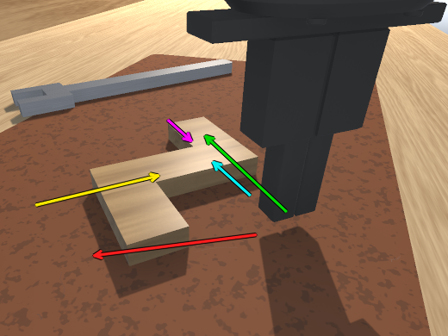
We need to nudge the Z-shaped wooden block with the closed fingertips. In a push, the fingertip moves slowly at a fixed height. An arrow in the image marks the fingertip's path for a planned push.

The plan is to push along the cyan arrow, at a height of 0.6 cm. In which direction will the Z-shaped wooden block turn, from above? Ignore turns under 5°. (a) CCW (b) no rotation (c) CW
a
